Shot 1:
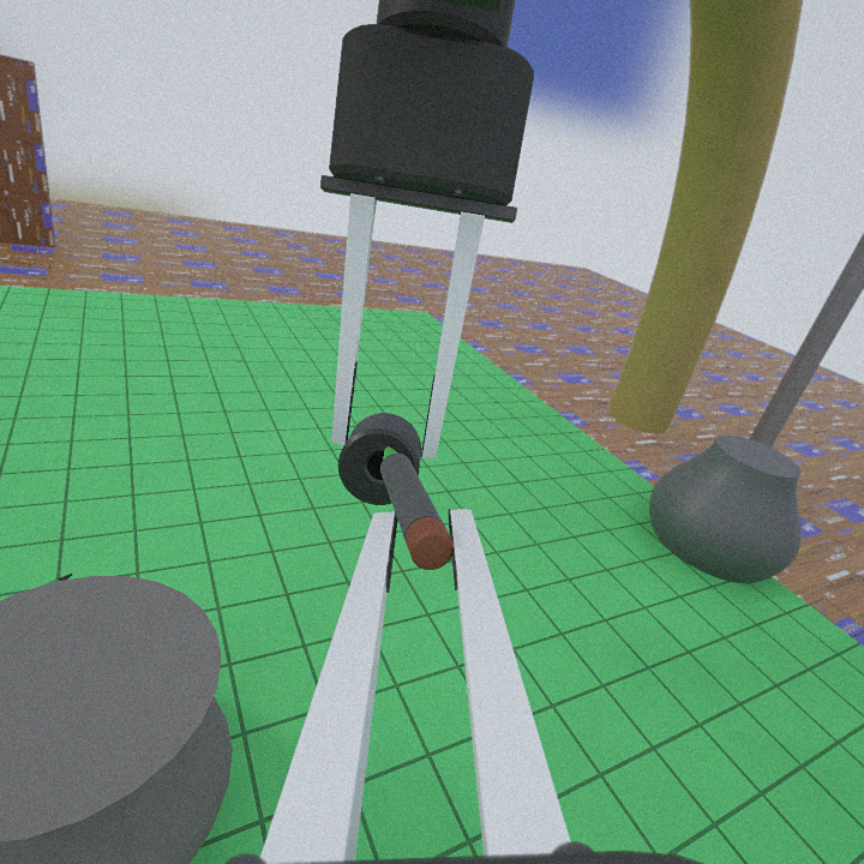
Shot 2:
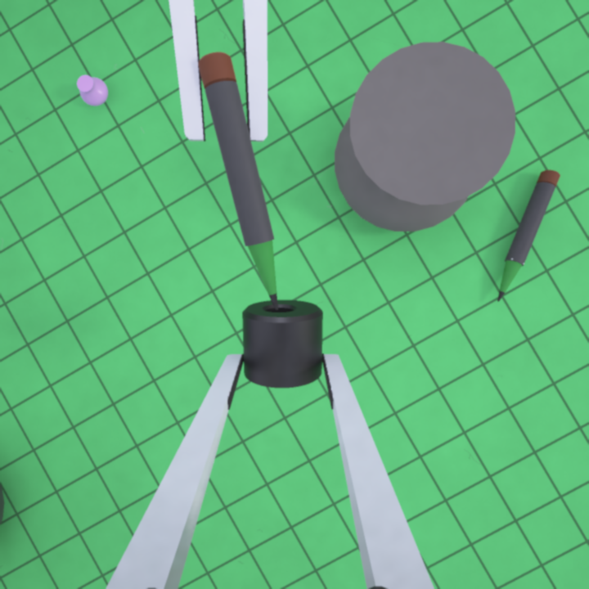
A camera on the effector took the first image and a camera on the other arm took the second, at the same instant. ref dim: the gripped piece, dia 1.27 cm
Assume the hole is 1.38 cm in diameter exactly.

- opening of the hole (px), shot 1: (381, 467)
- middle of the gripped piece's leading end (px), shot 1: (386, 446)
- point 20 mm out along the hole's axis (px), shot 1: (376, 482)
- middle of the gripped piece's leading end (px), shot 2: (276, 309)
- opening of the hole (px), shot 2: (279, 308)
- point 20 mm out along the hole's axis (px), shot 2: (279, 266)
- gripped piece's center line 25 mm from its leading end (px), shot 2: (262, 254)
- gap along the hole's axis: 0.0021 m
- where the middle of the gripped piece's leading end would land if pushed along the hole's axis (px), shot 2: (276, 314)
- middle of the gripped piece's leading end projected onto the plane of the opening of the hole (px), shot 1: (386, 444)
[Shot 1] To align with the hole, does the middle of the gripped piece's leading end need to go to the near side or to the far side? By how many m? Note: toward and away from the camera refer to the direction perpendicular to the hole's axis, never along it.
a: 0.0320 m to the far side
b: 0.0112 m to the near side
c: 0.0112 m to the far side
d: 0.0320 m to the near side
c
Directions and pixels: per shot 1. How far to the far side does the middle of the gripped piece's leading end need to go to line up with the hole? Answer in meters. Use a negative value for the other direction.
0.0112
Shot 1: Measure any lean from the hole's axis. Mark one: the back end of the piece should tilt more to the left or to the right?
left
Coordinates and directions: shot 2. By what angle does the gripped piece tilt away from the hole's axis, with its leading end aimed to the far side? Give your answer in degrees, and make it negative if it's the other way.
1
